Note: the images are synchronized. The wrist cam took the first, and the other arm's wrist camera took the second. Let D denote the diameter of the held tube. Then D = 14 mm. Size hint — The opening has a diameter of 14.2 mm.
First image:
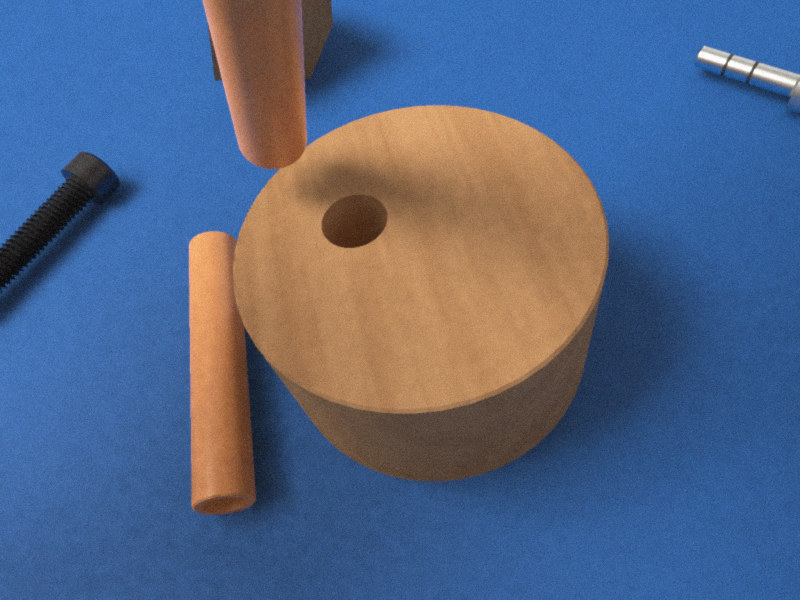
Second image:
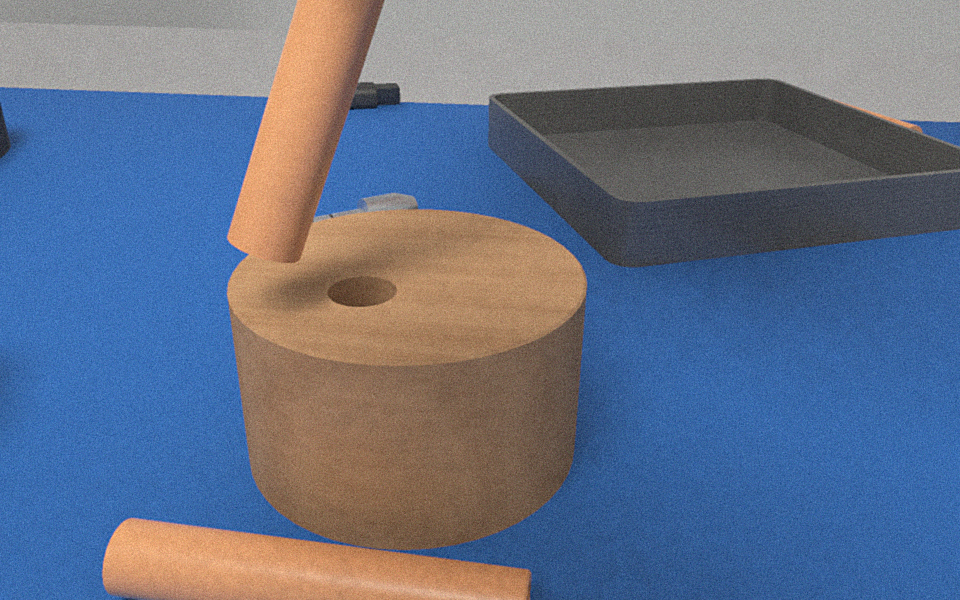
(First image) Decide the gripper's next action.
Tilt the held tube's tail end 9° to the left and 20° away from the viewer, pivoting on its bottom. Move the held tube 9.6 mm to the right and 16.5 mm toward the viewer. Then slide it straight in.
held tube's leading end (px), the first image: [272, 138]
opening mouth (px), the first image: [354, 220]
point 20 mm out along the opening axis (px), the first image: [331, 152]
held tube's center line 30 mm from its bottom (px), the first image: [258, 41]
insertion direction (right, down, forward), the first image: [0.15, 0.52, 0.84]
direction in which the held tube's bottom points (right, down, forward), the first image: [-0.12, 0.28, 0.95]
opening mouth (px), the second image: [362, 291]
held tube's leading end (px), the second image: [264, 247]
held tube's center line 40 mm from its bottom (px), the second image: [329, 39]
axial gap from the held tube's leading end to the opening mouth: 13.7 mm
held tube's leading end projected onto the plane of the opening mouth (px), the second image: [271, 311]
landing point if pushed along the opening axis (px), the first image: [292, 183]
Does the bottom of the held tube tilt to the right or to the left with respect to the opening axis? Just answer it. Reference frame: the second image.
left
